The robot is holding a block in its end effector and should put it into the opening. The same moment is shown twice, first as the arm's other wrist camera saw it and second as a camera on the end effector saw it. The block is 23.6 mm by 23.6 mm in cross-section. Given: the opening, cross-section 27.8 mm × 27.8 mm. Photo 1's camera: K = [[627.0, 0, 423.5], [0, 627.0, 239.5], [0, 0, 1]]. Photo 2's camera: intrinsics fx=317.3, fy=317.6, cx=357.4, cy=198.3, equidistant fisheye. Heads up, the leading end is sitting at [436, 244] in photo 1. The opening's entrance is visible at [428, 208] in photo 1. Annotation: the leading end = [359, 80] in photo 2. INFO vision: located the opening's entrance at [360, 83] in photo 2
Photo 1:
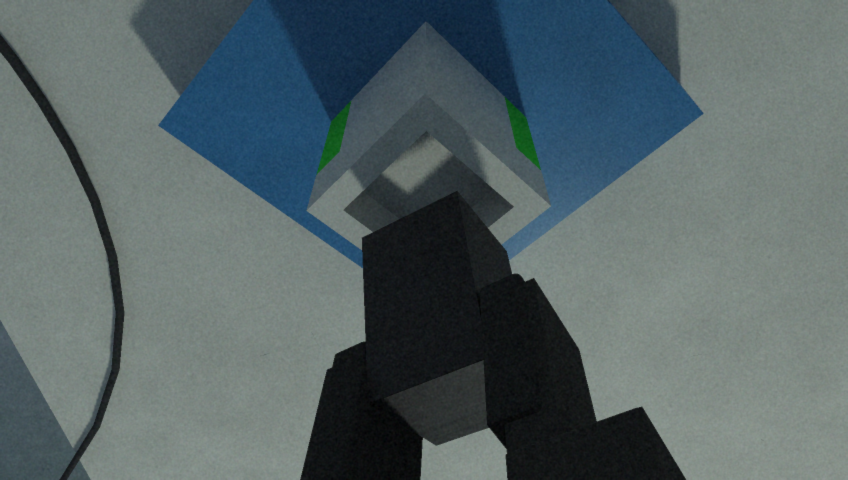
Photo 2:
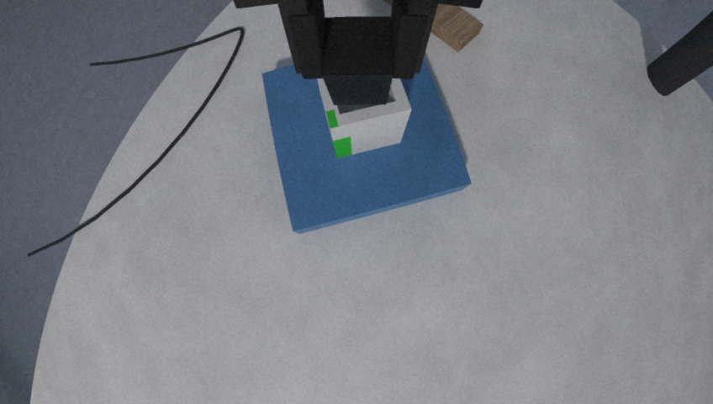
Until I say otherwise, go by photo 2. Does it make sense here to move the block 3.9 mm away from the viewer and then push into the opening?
No. Swing the block's back end 13° away from the viewer, pivoting on its leading end. Roll it 15° anticlockwise, as seen from its back end. Then make that move, and push it straight in.
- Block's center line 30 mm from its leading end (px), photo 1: [453, 362]
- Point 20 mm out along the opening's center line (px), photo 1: [428, 263]
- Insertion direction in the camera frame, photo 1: [0.01, -0.60, 0.80]
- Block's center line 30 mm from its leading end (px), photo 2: [358, 55]
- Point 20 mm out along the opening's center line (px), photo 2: [360, 60]
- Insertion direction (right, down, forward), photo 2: [0.01, 0.18, 0.98]
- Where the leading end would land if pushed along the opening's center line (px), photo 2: [359, 90]
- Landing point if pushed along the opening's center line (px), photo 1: [435, 220]
